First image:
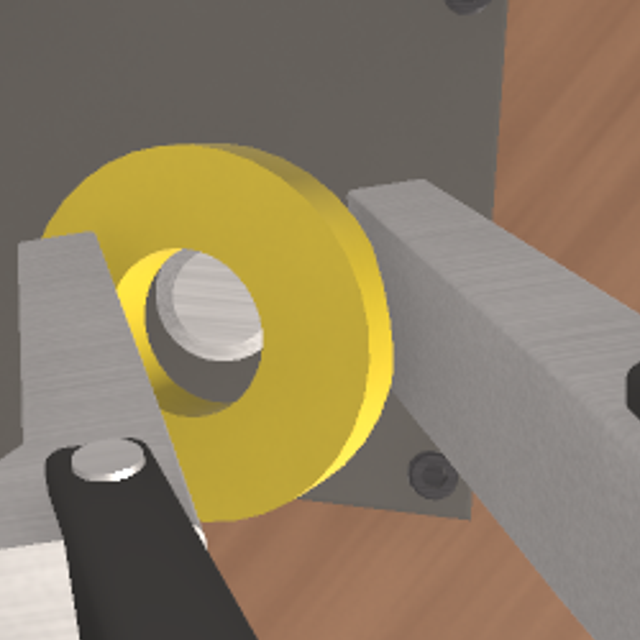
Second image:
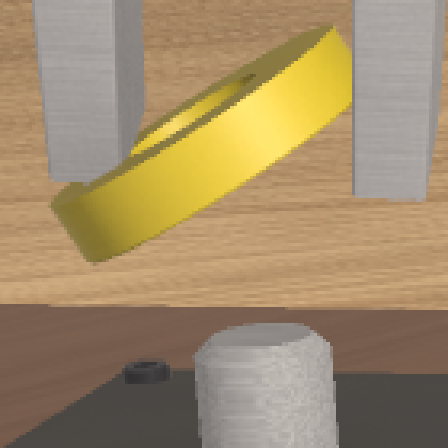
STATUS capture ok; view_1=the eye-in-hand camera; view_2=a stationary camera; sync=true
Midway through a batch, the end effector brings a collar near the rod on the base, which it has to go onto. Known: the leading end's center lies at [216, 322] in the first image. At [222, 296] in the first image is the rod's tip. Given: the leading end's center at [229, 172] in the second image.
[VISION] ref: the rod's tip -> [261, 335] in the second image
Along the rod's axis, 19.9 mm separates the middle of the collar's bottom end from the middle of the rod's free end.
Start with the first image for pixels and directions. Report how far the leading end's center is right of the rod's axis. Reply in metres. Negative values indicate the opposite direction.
-0.0017
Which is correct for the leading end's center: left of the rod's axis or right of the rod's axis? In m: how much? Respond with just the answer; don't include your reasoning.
left, 0.0017 m
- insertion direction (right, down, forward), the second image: [0.06, 0.97, 0.23]
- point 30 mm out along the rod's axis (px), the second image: [241, 82]
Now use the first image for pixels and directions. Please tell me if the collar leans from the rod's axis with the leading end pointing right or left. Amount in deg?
right, 28°
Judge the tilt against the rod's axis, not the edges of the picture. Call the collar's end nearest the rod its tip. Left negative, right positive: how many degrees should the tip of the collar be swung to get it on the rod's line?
-28°
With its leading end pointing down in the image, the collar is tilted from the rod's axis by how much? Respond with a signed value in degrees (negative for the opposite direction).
-5
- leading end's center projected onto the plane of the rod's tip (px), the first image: [208, 312]
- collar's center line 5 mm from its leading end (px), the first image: [195, 328]
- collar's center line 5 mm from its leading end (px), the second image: [205, 135]
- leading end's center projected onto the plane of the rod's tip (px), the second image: [242, 339]
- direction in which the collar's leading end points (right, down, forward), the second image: [0.53, 0.83, 0.19]
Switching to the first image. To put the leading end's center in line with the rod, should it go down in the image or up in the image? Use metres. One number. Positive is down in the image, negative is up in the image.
-0.0019
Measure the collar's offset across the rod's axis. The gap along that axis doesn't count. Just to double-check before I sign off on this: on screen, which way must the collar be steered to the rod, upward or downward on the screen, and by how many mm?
Upward, 1.9 mm
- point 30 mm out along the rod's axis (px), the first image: [238, 309]
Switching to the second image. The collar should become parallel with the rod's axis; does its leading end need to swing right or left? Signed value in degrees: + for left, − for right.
28
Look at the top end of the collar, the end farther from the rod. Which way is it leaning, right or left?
Left
